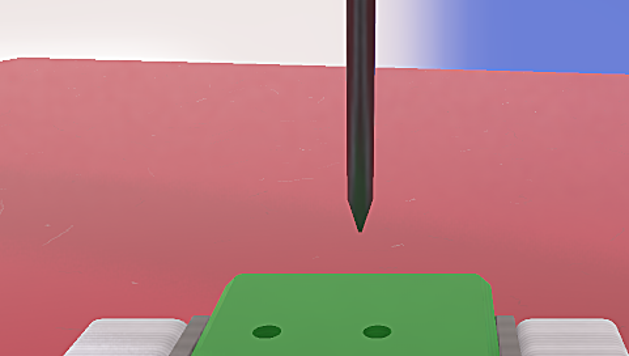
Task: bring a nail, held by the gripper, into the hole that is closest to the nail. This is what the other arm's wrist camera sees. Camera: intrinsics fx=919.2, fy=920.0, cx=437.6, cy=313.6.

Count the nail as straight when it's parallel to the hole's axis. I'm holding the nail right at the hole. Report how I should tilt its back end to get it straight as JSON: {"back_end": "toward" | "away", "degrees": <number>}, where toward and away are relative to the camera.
{"back_end": "away", "degrees": 11.1}
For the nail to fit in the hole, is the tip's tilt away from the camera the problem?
Yes
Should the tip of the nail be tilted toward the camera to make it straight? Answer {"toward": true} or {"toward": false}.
{"toward": true}
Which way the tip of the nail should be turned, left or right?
It should be turned to the right.
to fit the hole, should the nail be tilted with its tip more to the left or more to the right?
right
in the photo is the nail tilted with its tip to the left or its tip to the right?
left
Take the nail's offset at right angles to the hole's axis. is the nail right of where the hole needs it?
no
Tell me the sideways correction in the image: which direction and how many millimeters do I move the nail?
Right, 1.1 mm
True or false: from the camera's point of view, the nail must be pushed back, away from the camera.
False
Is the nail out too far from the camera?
Yes
